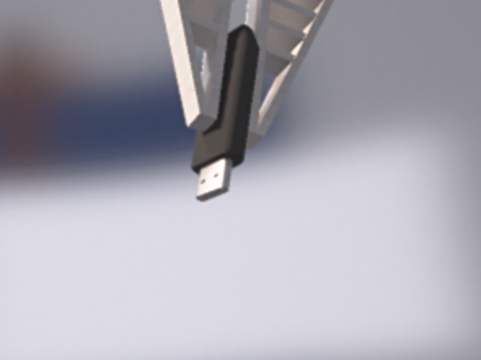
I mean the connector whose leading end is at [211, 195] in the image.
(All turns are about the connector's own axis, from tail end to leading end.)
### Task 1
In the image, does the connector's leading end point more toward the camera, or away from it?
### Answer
toward
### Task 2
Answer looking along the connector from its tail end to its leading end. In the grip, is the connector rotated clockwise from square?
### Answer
no
